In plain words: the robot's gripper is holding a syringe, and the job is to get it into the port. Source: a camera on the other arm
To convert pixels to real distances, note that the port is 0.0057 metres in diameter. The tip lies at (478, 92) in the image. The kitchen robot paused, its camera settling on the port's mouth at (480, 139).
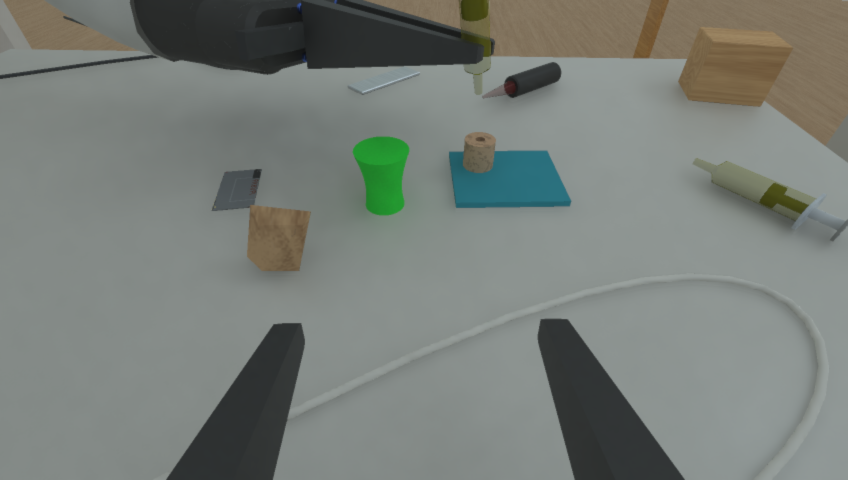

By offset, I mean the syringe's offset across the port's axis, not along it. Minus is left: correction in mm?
3 mm

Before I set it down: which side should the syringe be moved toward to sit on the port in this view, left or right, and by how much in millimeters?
Right, 3 millimeters

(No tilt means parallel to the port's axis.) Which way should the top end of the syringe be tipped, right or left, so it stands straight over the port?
It should be tipped right.

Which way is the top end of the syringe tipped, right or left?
It's tipped left.

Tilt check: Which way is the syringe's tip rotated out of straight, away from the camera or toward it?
The tip is rotated 9° away from the camera.

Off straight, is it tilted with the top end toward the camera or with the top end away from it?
Top toward

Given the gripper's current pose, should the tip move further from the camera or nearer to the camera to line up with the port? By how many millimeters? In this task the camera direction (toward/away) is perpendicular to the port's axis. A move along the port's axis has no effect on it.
Nearer, 1 mm

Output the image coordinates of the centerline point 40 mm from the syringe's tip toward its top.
(474, 15)

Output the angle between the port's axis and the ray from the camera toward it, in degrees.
62°

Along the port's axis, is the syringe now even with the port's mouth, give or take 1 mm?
No

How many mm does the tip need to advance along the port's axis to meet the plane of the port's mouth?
27 mm

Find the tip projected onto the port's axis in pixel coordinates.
(484, 93)

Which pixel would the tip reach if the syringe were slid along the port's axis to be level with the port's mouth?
(474, 138)
